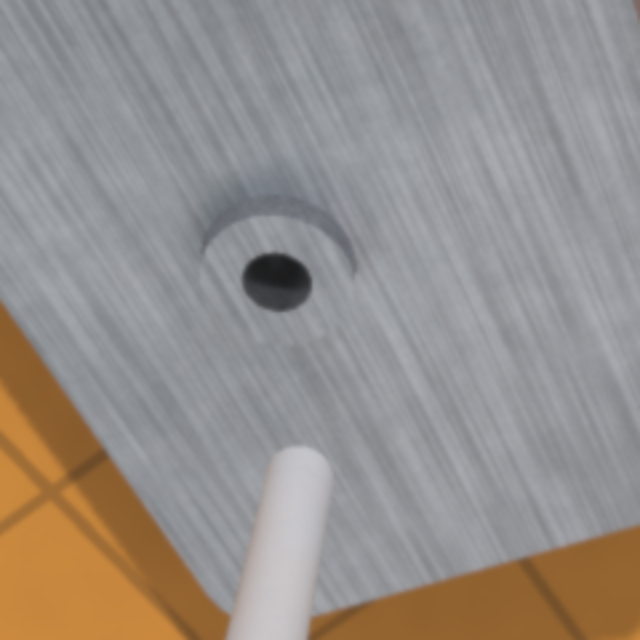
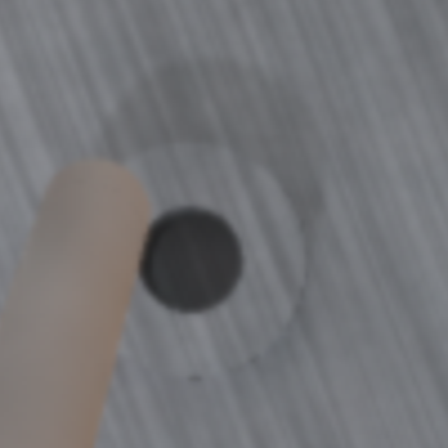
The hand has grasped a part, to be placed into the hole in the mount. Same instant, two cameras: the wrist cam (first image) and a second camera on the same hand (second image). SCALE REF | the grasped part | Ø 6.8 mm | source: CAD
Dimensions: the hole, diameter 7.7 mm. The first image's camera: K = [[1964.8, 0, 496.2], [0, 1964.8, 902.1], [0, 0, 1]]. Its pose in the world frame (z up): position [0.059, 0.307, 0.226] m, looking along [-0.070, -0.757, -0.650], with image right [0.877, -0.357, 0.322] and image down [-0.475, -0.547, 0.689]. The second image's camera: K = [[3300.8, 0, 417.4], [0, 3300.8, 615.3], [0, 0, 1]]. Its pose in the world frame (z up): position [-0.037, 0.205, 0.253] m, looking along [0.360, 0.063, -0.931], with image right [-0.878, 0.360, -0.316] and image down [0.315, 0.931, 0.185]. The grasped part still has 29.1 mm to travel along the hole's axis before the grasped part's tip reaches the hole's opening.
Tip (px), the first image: [300, 478]
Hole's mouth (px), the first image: [277, 282]
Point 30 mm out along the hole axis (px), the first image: [258, 470]
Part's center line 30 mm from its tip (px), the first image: [272, 611]
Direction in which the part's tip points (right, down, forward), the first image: [0.00, -0.57, 0.82]
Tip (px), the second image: [95, 211]
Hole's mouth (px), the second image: [190, 259]
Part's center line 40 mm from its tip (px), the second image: [30, 427]
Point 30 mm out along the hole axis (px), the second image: [157, 240]
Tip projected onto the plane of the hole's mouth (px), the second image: [135, 233]
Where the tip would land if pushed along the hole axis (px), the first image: [314, 296]

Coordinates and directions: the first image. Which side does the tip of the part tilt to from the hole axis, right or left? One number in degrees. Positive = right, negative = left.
+3

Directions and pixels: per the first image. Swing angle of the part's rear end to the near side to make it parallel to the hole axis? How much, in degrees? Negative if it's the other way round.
-19

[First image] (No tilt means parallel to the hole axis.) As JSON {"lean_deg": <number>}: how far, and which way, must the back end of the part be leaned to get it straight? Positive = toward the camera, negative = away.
{"lean_deg": -19}

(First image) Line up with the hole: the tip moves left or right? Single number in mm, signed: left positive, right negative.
+4.2

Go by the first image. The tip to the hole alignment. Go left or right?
Left

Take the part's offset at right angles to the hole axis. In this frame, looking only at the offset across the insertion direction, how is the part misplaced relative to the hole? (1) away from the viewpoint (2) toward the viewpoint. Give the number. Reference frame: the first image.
1

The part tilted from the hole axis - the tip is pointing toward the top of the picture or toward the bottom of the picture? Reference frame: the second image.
Up

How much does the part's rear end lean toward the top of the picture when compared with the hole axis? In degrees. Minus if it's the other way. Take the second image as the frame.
-19
